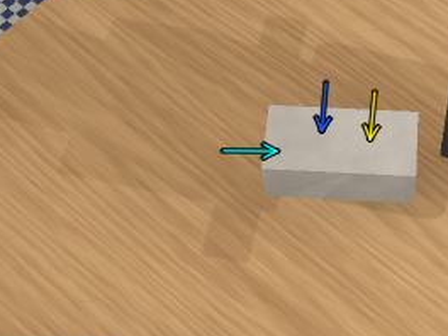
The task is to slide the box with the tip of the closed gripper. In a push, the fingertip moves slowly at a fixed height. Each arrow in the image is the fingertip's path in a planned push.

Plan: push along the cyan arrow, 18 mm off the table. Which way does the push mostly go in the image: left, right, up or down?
right

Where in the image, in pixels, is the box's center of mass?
(341, 154)

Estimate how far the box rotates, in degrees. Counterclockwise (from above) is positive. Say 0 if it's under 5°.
0
